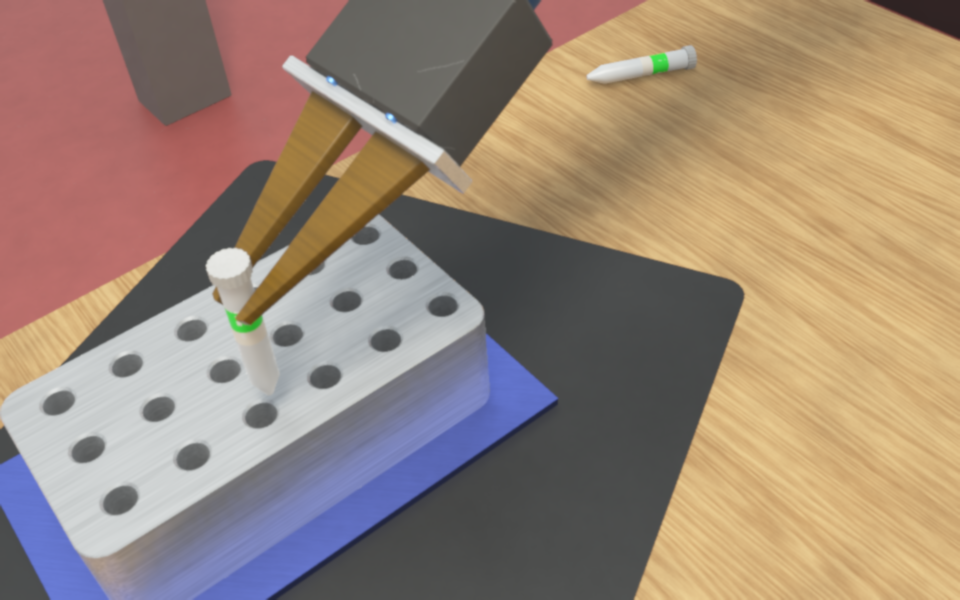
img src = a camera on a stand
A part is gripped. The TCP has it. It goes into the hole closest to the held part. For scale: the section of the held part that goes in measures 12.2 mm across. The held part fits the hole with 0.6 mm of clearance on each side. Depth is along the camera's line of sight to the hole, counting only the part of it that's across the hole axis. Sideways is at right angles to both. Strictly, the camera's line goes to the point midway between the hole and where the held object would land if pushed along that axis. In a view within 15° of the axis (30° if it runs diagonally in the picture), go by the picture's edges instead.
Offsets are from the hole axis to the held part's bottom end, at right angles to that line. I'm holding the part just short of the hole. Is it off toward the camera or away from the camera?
It's off away from the camera.
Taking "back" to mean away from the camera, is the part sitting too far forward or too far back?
too far back
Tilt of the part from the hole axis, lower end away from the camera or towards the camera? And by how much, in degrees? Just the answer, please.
1° away
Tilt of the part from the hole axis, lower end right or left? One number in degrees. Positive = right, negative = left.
0
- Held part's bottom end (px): (269,392)
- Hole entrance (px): (260,413)
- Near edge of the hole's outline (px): (264,425)
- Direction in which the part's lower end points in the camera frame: [0.04, 0.68, 0.73]
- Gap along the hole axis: 7.8 mm
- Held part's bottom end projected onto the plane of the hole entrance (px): (273,404)
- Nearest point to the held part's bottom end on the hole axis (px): (256,401)
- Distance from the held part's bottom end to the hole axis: 6.5 mm
